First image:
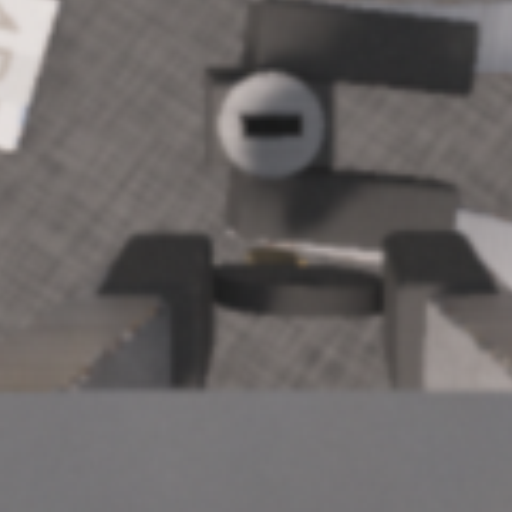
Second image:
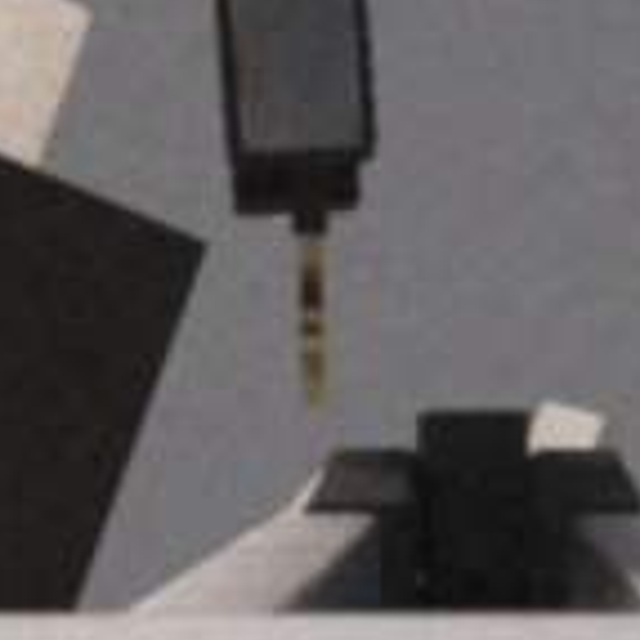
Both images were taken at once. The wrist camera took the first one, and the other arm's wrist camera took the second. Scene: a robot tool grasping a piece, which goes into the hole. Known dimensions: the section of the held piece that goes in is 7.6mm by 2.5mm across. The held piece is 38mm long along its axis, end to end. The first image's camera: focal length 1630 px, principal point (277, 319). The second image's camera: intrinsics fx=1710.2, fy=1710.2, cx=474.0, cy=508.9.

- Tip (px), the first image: (271, 256)
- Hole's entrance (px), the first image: (271, 125)
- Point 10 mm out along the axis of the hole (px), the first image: (272, 130)
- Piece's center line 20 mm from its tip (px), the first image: (289, 278)
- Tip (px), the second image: (314, 404)
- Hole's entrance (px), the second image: (470, 410)
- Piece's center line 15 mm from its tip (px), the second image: (311, 266)
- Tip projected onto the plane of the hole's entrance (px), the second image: (314, 413)
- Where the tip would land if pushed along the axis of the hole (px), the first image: (271, 255)

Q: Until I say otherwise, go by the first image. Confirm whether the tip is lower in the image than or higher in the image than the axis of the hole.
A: Lower

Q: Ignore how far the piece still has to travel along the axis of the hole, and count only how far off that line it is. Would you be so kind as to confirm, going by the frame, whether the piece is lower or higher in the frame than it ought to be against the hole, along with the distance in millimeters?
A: Lower, 17.2 mm

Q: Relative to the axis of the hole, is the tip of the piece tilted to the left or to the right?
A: Left
